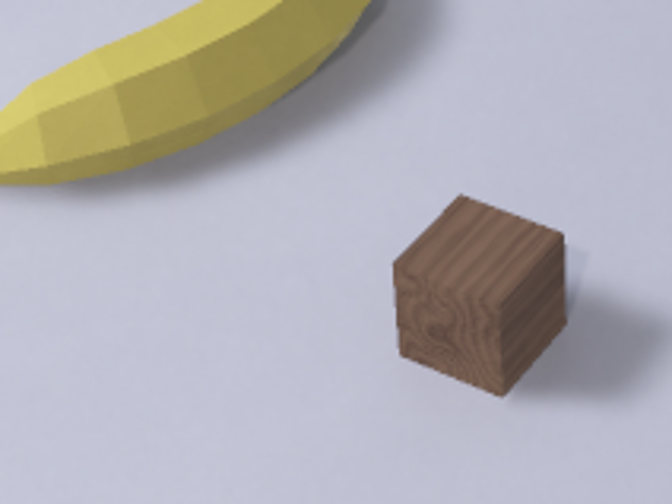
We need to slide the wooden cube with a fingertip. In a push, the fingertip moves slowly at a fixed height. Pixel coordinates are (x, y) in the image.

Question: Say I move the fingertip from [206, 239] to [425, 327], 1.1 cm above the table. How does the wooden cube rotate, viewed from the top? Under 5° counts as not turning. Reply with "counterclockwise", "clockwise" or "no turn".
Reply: counterclockwise
